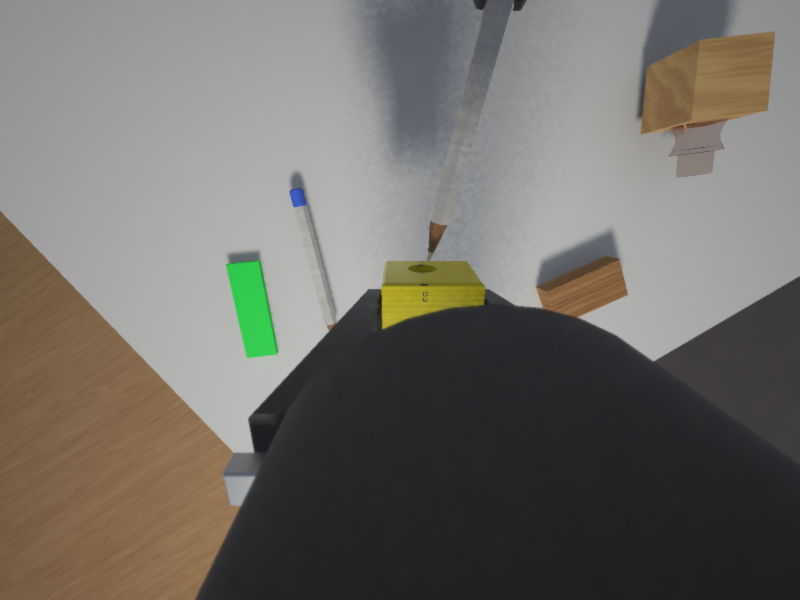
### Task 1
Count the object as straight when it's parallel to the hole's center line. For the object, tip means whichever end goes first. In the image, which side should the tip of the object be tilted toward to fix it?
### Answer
Right
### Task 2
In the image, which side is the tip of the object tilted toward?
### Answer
Left
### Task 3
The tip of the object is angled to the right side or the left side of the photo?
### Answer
It is angled to the left side.
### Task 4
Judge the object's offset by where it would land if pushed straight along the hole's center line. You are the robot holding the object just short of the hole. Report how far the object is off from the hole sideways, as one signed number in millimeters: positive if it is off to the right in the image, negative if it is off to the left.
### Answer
+3 mm
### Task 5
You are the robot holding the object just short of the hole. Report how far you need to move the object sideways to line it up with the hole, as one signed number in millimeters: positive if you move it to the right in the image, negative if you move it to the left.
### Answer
-3 mm
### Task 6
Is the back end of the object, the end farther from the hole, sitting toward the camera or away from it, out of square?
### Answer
Toward the camera
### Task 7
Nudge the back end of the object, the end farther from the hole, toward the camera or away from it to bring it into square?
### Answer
Away from it
